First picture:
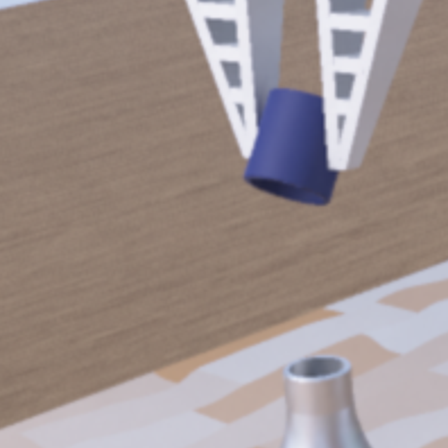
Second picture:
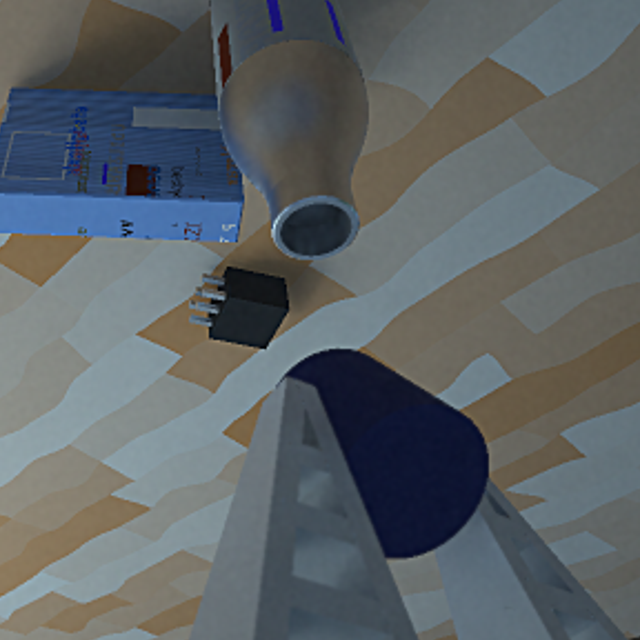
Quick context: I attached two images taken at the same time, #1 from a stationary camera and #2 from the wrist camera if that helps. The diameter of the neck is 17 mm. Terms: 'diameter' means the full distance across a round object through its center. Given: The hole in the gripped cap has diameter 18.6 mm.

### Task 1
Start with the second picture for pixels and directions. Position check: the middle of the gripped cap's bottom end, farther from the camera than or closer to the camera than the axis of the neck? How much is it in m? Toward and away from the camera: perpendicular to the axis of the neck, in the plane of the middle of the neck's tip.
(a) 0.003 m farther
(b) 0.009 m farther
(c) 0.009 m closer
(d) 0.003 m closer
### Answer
d
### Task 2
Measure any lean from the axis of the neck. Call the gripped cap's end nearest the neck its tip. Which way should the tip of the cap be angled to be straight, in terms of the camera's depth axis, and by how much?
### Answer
Toward the camera, 26°
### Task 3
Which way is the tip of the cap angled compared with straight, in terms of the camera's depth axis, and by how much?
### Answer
Away from the camera, 26°
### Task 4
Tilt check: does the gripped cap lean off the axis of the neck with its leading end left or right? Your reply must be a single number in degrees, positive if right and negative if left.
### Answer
-23
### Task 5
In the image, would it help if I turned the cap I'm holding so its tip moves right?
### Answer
Yes
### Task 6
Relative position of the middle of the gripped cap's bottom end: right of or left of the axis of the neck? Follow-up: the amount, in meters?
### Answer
Left, 0.003 m
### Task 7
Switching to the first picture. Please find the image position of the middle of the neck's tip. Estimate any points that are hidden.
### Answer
(316, 367)
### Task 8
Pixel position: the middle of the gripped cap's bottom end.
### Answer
(286, 191)
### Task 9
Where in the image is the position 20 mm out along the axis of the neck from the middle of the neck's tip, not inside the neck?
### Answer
(310, 292)
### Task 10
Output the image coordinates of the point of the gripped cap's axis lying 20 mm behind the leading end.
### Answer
(309, 115)
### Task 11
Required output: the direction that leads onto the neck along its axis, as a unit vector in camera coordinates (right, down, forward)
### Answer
[0.03, 0.95, 0.30]
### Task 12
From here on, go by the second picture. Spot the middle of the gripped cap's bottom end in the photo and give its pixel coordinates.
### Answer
(329, 414)
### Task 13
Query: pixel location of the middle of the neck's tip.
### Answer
(315, 230)
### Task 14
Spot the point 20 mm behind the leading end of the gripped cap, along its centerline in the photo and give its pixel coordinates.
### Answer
(401, 473)
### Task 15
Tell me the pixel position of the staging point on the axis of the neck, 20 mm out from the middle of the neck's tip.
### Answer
(330, 303)
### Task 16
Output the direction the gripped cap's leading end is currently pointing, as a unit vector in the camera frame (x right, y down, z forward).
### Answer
[-0.21, -0.25, 0.95]
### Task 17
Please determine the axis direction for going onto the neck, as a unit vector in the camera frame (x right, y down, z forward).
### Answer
[0.05, -0.72, 0.69]
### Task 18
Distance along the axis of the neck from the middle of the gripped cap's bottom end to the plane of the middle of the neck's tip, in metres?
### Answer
0.046 m
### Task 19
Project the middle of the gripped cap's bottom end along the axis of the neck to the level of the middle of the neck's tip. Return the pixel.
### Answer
(296, 223)
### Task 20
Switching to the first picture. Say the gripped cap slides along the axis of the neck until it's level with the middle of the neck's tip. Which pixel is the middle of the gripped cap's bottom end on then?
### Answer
(302, 365)
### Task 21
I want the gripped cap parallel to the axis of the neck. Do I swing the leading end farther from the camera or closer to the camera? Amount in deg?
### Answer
Farther, 28°
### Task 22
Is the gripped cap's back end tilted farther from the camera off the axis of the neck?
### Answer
Yes
